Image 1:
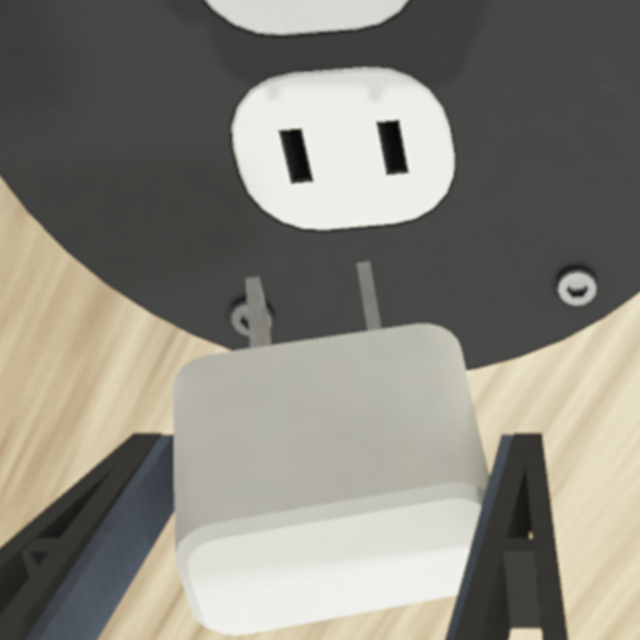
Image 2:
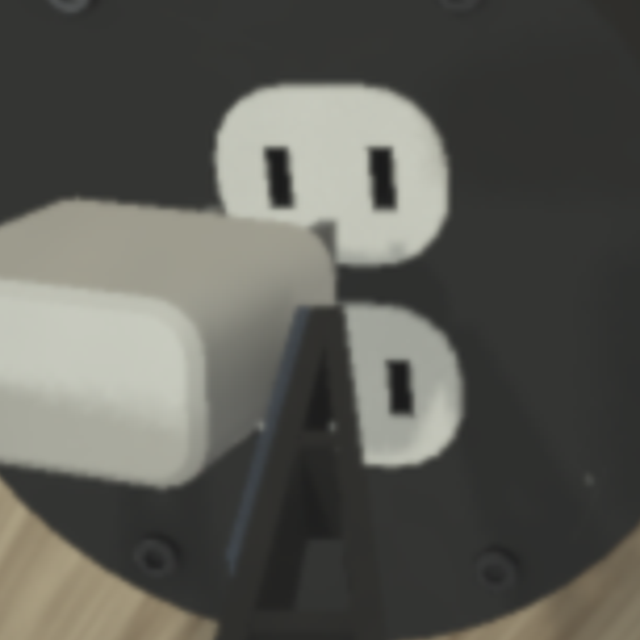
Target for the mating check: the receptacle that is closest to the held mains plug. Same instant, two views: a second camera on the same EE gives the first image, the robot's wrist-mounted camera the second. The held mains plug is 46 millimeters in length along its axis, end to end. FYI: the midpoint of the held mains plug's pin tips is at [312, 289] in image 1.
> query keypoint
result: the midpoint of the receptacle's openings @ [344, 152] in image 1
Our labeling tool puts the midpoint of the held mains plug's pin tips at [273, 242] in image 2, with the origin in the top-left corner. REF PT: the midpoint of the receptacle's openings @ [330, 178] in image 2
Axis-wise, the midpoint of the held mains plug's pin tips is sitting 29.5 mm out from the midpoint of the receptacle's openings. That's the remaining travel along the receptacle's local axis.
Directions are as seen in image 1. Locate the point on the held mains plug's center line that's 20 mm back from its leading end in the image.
[325, 397]
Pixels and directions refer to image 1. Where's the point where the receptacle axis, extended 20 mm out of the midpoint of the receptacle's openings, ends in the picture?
[331, 223]
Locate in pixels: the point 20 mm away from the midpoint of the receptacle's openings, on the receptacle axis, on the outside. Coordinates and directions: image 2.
[283, 240]
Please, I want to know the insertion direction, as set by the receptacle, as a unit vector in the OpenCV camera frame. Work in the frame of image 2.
[0.13, -0.40, 0.91]
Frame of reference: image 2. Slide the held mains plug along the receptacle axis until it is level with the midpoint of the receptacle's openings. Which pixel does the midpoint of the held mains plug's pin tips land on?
[344, 149]
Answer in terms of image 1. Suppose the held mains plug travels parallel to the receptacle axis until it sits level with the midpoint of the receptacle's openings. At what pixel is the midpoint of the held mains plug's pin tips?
[334, 178]
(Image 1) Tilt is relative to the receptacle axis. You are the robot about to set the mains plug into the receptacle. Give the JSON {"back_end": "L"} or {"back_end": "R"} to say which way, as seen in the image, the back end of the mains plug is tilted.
{"back_end": "R"}
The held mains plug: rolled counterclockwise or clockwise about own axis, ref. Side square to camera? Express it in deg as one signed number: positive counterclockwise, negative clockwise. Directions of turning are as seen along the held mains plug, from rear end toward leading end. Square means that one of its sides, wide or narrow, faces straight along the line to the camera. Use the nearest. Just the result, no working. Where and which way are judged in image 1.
4
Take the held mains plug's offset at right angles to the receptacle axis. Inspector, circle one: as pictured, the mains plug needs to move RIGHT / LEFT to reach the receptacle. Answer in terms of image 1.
Right
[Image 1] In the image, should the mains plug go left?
No
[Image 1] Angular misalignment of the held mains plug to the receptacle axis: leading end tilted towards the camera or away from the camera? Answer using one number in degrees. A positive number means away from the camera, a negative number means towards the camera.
-4
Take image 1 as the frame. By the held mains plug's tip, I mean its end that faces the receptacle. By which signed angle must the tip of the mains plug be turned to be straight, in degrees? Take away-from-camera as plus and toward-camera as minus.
+4°
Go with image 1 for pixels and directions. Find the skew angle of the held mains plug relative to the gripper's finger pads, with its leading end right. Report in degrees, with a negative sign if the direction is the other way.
-16
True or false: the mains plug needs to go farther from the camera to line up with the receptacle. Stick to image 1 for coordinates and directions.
False
